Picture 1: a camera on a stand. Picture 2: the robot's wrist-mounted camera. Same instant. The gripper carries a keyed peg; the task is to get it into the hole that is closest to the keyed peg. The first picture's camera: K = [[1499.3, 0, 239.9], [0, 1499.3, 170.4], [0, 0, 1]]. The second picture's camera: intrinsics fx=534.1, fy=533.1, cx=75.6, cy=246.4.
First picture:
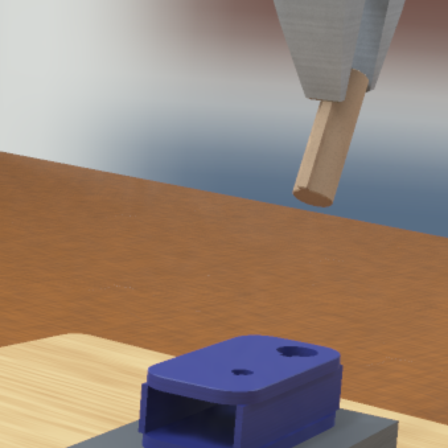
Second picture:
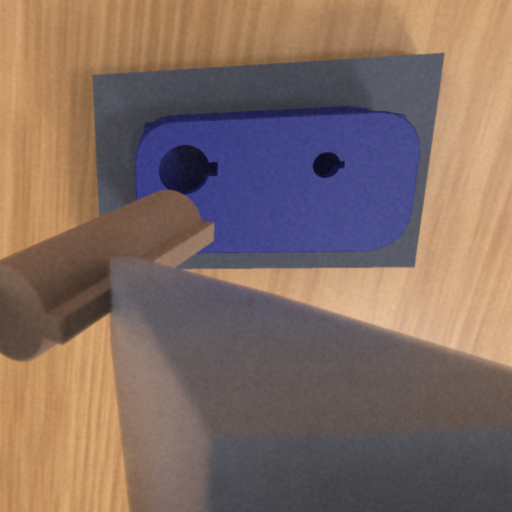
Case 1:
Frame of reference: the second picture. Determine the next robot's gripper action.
Tilt the keyed peg's tail end 29° right and 2° up in the image, pivoting on its leading end. Twist it 2° counterclockwise, as seen from its tail end. Move the keyed peg 0.65 cm right and 0.26 cm up in the image. Then guide it straight in.
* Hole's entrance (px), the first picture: (297, 351)
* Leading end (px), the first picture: (312, 198)
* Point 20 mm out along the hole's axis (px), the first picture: (301, 306)
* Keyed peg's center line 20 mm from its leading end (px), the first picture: (324, 157)
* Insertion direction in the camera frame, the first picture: [-0.08, 0.99, 0.11]
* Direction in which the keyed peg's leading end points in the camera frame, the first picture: [-0.29, 0.90, -0.33]
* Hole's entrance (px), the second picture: (184, 170)
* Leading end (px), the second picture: (170, 224)
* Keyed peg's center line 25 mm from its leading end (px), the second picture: (118, 252)
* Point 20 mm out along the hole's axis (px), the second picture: (187, 180)
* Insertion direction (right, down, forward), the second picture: [0.14, -0.31, 0.94]
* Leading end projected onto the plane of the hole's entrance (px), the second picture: (165, 176)
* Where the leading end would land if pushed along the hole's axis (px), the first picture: (299, 347)
